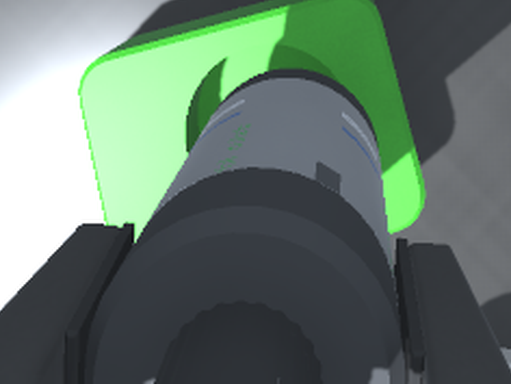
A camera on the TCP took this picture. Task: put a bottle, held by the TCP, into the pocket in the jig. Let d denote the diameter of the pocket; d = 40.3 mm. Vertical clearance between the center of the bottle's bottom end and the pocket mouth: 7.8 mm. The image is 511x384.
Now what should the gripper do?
Move the bottle 6.3 mm left and 0.6 mm toward the camera. Then slide it straight in.

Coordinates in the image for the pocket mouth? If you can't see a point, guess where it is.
(269, 130)

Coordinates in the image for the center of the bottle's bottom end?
(291, 154)

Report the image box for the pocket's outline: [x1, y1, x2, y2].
[185, 44, 352, 218]

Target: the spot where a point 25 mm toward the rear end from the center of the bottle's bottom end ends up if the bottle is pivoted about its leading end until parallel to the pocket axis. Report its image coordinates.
(279, 215)

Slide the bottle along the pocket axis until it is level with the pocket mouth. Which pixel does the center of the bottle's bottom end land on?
(294, 139)
